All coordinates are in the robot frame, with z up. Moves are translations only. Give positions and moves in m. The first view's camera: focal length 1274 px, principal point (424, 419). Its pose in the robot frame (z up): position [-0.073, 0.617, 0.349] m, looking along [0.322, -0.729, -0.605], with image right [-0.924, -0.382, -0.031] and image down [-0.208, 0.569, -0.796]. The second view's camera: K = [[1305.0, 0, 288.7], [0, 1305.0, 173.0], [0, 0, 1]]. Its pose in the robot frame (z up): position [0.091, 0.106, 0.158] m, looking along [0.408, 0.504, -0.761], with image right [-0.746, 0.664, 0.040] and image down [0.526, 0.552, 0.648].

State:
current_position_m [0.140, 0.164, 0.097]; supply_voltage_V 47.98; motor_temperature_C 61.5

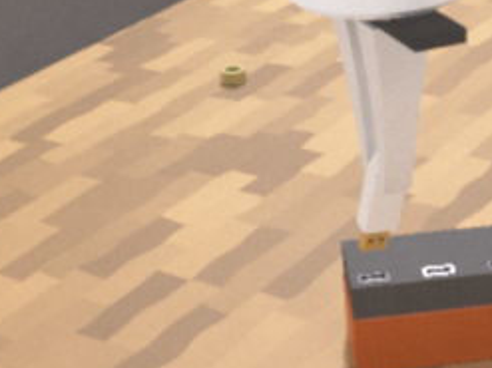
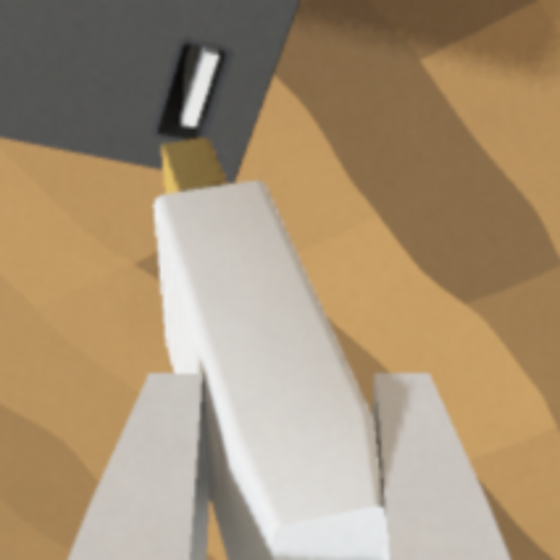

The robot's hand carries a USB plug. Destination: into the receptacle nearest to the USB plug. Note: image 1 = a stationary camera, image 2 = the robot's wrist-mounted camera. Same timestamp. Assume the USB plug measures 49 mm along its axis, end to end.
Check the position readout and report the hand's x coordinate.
0.140

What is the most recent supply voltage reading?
47.98 V

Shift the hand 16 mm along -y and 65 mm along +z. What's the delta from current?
[0.000, -0.016, 0.065]
